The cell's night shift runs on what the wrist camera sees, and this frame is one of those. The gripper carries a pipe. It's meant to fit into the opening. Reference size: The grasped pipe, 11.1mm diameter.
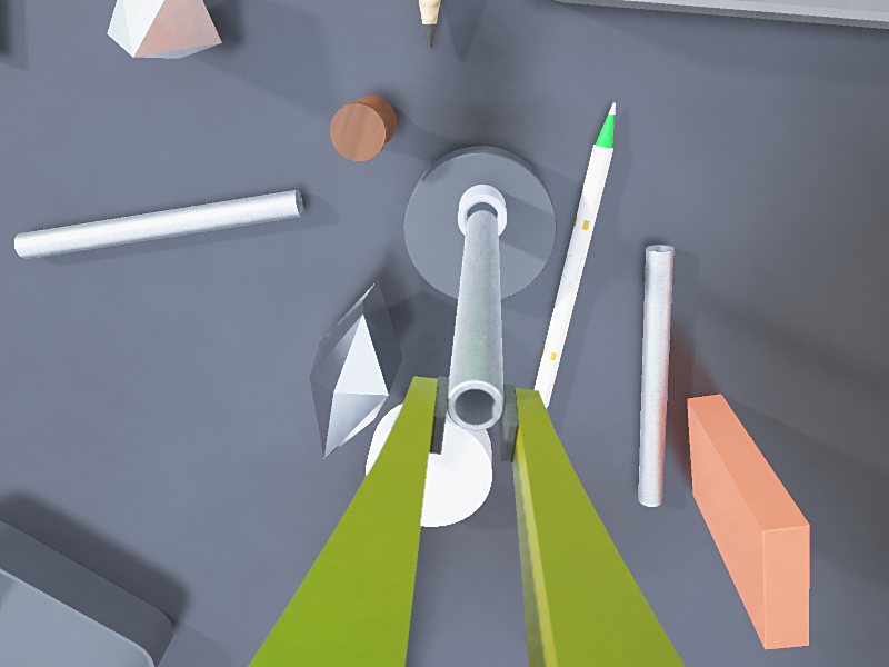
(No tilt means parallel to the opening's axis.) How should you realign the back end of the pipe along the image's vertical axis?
Tilt it up
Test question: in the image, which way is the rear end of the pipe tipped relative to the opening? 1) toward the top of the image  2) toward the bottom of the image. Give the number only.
2
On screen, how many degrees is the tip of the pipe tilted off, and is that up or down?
2°, up
